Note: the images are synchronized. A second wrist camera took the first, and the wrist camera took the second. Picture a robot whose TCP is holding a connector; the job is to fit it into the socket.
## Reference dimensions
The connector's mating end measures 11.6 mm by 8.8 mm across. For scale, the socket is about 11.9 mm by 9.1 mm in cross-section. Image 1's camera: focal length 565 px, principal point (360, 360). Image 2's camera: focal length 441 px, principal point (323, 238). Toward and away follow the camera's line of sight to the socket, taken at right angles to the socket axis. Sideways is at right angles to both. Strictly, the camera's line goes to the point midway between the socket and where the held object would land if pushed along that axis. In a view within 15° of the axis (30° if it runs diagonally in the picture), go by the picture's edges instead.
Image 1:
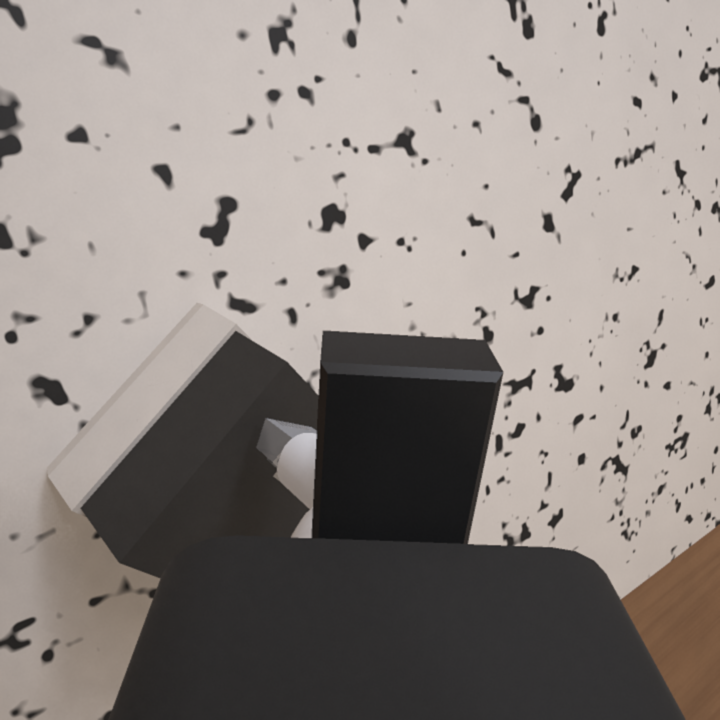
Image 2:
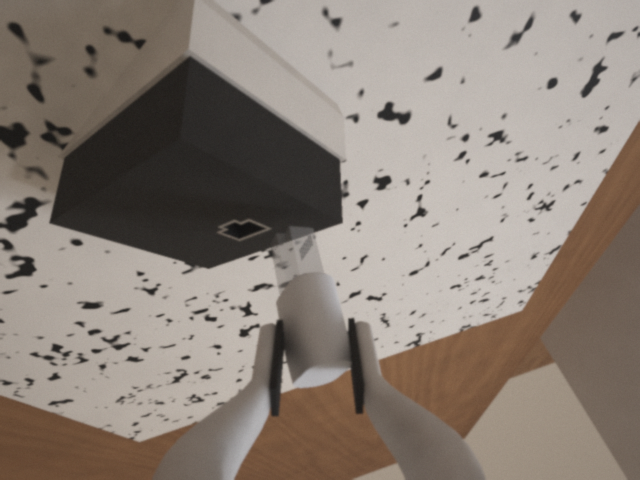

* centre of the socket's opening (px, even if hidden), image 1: (297, 460)
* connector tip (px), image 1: (283, 436)
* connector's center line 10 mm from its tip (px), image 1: (305, 453)
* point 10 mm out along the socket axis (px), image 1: (323, 480)
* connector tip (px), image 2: (292, 239)
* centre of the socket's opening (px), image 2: (243, 230)
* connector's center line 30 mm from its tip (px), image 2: (316, 348)
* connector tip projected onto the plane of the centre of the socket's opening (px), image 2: (292, 215)
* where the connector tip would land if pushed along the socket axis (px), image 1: (265, 422)
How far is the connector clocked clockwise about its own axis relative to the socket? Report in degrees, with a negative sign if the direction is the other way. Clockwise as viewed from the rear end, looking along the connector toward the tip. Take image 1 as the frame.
-25
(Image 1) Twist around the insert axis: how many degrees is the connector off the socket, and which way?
25°, counterclockwise
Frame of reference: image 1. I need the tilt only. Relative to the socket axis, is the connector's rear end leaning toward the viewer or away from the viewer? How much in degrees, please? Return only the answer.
toward, 15 degrees
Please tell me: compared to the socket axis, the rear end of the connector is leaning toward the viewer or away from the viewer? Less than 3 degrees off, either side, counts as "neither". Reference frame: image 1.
toward
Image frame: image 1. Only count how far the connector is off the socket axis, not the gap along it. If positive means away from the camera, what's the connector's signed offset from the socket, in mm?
-17.4 mm
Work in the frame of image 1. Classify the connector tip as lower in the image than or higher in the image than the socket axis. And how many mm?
higher, 2.4 mm
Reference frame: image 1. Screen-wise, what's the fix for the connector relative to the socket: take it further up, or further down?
Take it further down on the screen.
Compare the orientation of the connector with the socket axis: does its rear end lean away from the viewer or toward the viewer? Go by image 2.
toward
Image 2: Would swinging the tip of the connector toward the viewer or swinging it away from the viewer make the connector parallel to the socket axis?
toward
